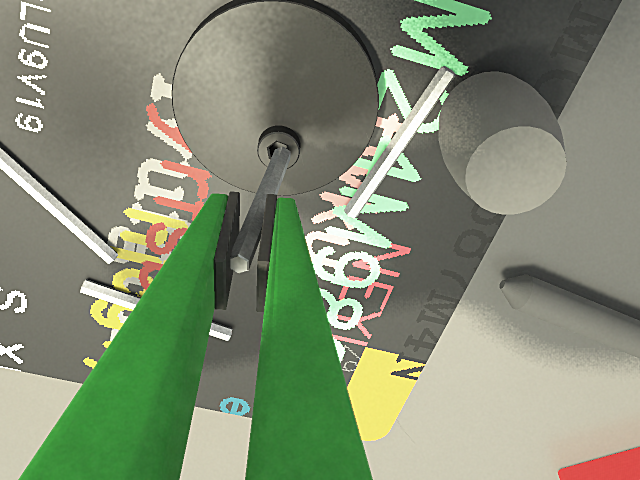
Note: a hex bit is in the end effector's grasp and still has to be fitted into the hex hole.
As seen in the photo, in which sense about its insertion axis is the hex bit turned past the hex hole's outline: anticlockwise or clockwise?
clockwise
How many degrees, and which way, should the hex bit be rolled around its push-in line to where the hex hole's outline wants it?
11° counterclockwise.
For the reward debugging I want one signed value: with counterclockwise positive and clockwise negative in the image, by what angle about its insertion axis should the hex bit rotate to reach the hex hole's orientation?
11°
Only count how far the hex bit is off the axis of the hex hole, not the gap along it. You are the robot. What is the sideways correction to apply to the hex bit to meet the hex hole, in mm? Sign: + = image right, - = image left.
-1.3 mm
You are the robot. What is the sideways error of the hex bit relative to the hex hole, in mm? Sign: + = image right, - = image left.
+1.3 mm
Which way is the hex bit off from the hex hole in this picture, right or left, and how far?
Right, 1.3 mm
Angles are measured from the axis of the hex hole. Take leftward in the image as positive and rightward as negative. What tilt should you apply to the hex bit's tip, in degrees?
7°
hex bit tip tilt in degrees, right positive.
7
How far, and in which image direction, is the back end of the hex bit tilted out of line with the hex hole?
7° to the left
